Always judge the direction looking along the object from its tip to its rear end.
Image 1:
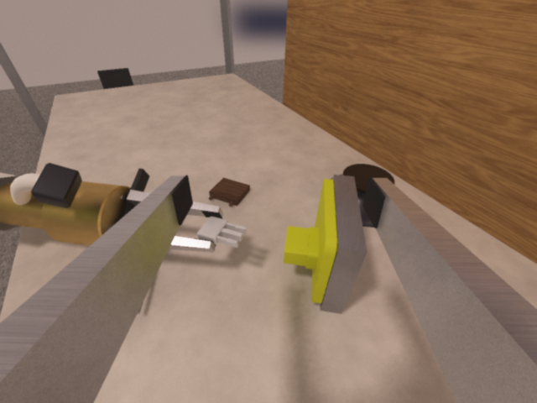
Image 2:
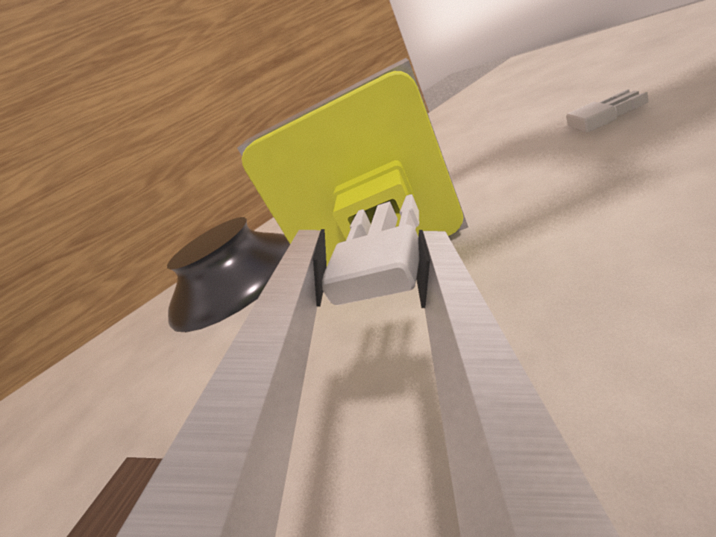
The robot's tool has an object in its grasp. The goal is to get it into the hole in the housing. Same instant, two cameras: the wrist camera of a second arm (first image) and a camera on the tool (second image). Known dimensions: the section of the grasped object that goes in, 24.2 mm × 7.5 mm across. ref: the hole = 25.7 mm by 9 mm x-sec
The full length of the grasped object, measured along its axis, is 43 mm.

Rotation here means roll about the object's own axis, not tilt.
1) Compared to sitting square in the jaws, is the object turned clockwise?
Yes
